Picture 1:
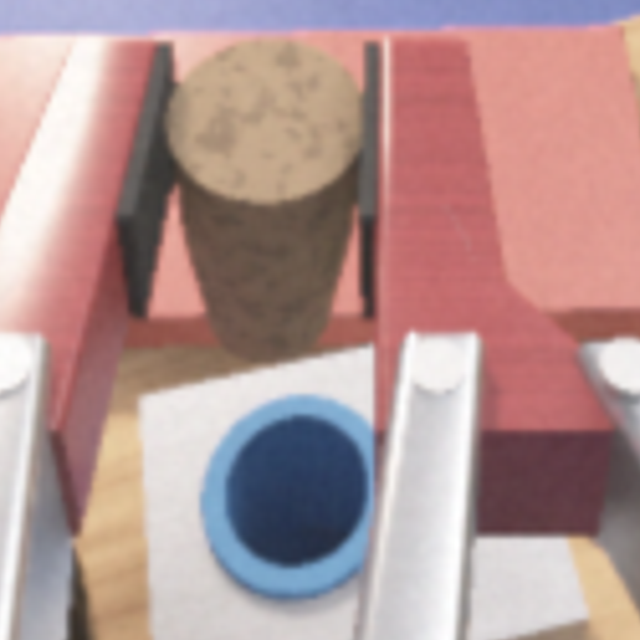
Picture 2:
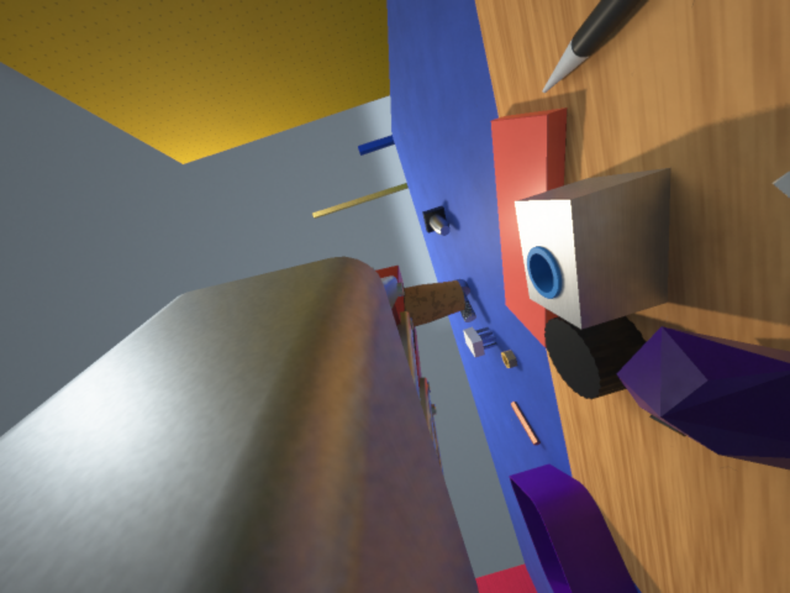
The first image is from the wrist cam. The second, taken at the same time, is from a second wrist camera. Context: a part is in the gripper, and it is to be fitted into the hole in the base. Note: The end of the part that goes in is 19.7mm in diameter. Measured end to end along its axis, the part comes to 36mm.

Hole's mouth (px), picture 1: [297, 488]
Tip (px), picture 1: [269, 302]
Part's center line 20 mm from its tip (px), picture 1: [268, 206]
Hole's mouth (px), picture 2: [540, 273]
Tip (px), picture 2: [459, 295]
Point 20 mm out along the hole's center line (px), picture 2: [501, 285]
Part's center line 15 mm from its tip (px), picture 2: [430, 302]
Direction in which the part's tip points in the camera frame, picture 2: [0.97, -0.23, 0.02]
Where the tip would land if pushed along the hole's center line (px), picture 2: [536, 270]
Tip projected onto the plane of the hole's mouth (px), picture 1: [294, 459]
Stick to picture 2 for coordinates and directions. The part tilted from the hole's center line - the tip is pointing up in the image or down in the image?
Down
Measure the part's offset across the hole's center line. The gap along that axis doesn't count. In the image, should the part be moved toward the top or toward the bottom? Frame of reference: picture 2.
Bottom
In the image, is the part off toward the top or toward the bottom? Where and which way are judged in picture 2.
Top
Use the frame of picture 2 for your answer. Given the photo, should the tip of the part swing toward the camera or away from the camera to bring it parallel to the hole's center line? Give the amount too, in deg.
3 degrees toward
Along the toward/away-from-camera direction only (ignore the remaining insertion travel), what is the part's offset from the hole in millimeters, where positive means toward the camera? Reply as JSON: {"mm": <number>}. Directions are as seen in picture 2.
{"mm": -3.5}
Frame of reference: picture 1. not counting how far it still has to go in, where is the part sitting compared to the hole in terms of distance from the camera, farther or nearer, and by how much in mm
farther, 3.9 mm
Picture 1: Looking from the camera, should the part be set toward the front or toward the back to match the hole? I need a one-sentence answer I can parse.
It should be set toward the front.
